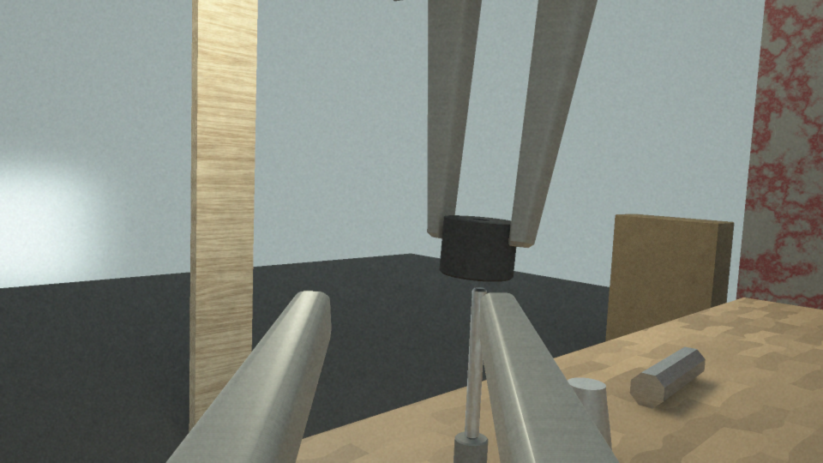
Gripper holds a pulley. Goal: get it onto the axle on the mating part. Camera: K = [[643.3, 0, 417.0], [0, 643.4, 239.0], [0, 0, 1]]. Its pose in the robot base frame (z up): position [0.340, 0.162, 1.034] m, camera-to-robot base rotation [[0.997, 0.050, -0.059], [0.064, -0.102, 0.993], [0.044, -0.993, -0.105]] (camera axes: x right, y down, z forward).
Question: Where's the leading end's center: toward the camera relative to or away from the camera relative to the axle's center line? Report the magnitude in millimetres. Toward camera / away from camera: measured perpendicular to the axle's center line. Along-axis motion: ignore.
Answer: Unclear from this view: probably between 8.0 mm toward and 2.0 mm away. A closer look or another angle would help.

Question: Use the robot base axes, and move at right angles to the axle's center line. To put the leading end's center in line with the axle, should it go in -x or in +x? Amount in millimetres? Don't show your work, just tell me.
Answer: +x, 1.8 mm

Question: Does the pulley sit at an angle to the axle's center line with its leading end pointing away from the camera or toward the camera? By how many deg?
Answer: away, 1°

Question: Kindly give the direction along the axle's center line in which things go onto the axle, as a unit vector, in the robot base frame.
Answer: [0.00, 0.00, -1.00]

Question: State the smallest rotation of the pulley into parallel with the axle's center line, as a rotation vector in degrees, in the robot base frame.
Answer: [-1, -2, 0]

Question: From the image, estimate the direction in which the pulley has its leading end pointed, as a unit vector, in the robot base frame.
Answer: [-0.04, 0.01, -1.00]
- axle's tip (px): (479, 288)
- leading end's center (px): (476, 274)
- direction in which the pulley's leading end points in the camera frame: [-0.08, 0.99, 0.12]
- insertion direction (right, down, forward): [-0.04, 0.99, 0.11]
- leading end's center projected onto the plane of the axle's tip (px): (475, 288)
